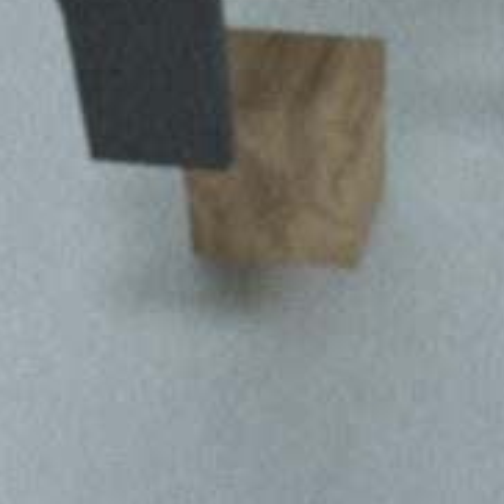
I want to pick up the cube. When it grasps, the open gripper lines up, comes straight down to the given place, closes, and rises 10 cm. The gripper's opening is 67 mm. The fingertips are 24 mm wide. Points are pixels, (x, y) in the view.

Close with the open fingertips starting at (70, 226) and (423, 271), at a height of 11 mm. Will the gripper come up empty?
Yes
